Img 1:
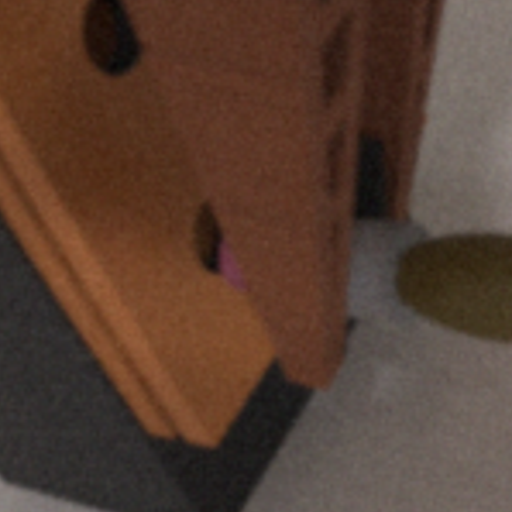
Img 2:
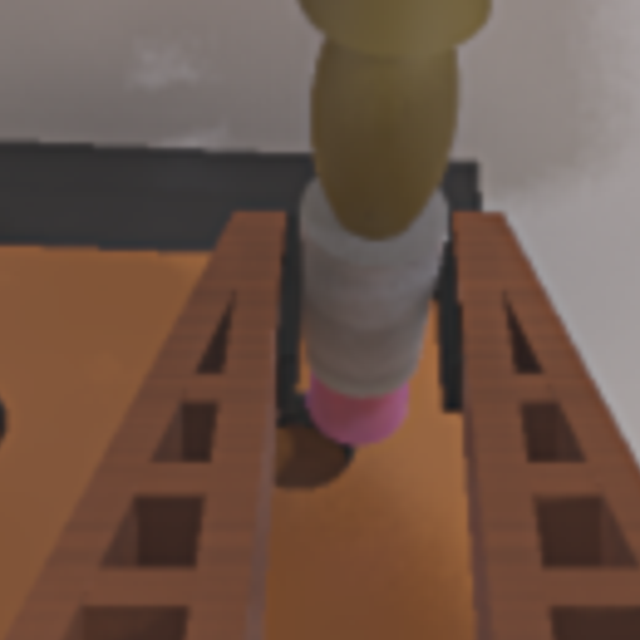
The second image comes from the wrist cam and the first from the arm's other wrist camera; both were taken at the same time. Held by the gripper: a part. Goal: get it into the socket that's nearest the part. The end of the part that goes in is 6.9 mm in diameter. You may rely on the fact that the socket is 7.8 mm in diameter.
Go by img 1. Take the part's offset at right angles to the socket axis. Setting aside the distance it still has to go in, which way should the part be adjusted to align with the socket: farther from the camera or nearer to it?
Farther
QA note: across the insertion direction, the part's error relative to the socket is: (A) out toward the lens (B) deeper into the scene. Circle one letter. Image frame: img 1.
A
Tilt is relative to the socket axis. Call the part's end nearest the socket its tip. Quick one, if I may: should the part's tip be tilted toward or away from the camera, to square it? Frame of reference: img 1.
Away
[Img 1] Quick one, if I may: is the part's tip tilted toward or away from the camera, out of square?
Toward
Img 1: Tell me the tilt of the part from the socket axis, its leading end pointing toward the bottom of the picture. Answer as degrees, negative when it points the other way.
-2
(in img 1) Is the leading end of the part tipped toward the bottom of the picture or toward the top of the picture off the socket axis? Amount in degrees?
up, 2°
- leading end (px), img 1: (240, 253)
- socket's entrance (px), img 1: (220, 233)
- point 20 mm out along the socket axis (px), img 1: (387, 245)
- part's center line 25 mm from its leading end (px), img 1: (473, 283)
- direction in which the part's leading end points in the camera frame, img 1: [-0.88, -0.12, 0.46]
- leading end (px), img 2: (357, 406)
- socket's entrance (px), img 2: (298, 439)
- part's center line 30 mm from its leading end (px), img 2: (386, 77)
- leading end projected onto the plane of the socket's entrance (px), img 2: (352, 458)
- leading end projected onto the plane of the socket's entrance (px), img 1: (195, 249)
